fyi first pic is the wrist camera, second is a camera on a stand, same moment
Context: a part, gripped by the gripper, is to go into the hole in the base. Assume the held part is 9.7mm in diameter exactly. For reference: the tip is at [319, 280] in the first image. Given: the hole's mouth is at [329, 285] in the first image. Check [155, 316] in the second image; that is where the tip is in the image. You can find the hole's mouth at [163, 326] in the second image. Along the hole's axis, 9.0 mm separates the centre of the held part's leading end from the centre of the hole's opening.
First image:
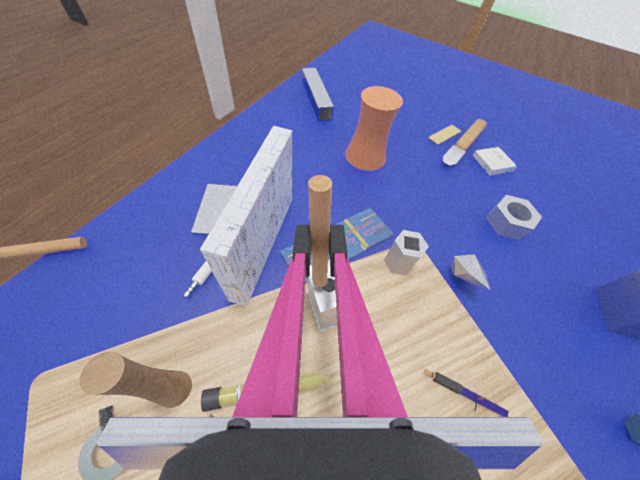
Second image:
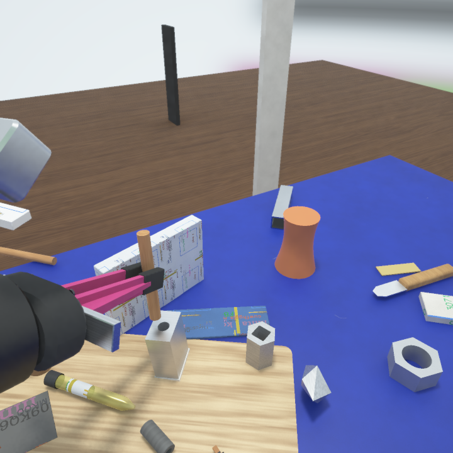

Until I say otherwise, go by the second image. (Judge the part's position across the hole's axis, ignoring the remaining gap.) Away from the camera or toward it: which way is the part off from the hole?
away

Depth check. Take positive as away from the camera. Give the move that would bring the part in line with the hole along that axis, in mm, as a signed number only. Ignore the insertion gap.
-4.4

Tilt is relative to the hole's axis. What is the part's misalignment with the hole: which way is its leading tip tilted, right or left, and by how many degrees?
Left, 4 degrees

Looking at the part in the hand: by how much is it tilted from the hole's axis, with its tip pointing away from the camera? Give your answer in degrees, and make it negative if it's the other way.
-4

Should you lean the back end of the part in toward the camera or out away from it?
toward

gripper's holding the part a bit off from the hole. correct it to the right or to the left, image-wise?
to the right

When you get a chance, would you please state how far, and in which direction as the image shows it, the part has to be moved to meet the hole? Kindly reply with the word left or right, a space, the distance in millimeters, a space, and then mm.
right 4.6 mm
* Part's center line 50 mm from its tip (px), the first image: [320, 231]
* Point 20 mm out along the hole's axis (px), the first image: [330, 272]
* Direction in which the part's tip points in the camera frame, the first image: [0.00, 0.60, 0.80]
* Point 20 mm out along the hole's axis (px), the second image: [159, 309]
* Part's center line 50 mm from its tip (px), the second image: [148, 267]
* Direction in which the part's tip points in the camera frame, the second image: [0.03, 0.88, 0.47]
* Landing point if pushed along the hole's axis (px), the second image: [157, 324]
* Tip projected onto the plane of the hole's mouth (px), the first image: [319, 285]
